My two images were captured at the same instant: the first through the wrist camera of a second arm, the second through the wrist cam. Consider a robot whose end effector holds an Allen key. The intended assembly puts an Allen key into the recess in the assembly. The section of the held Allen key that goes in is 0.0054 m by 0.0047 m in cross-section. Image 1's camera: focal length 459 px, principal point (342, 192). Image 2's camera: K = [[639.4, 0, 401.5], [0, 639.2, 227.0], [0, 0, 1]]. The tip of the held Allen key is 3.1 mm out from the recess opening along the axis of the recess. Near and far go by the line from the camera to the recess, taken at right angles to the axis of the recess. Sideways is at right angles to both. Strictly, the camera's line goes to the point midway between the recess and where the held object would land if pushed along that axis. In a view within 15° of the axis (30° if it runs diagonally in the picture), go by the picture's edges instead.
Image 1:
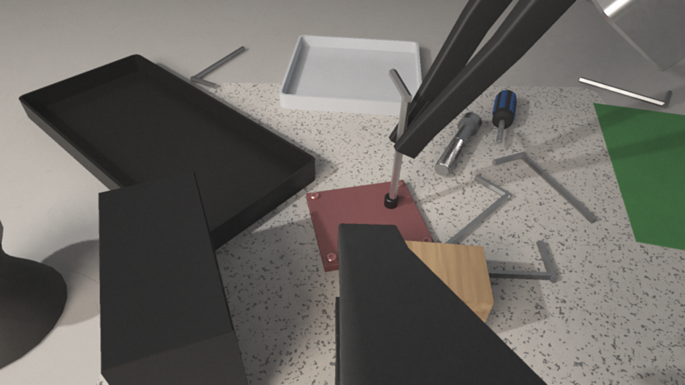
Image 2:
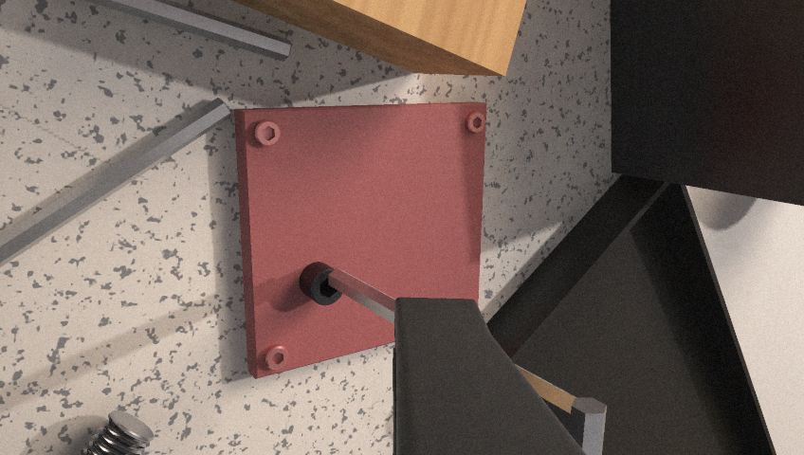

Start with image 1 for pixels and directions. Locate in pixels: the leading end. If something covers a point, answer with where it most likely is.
(392, 197)
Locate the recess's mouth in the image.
(391, 196)
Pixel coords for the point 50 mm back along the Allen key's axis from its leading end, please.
(400, 139)
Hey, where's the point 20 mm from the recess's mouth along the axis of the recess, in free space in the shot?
(394, 175)
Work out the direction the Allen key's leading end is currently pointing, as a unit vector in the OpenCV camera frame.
[-0.02, 0.73, 0.69]
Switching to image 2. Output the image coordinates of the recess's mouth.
(328, 287)
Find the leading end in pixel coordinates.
(336, 277)
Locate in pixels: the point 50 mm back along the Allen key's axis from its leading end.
(458, 348)
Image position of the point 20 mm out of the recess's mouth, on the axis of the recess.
(367, 312)
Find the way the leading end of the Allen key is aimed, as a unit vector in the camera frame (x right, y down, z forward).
[-0.55, -0.20, 0.81]
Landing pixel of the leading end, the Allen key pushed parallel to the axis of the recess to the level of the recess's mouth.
(330, 274)
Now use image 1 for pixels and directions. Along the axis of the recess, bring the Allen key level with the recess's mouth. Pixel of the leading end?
(392, 200)
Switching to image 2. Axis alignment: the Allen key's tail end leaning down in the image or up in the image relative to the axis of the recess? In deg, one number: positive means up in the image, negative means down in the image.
0.4
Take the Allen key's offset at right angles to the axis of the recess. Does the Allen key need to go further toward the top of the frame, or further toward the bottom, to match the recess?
Further toward the bottom
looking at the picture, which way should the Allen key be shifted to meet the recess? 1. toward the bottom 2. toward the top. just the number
1
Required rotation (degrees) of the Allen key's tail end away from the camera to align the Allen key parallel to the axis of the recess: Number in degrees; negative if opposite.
0.3
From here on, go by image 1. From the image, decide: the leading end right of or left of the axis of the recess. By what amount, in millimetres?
Right, 0.8 mm
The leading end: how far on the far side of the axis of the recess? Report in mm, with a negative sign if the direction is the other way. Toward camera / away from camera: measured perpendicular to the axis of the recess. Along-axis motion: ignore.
-3.4
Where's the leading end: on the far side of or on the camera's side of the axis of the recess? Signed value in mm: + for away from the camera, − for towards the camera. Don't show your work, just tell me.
-3.4
